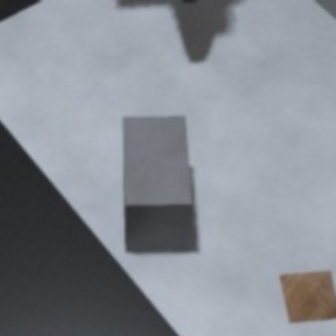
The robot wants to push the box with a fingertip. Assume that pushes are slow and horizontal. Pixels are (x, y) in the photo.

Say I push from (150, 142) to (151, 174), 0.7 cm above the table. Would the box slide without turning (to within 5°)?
Yes.
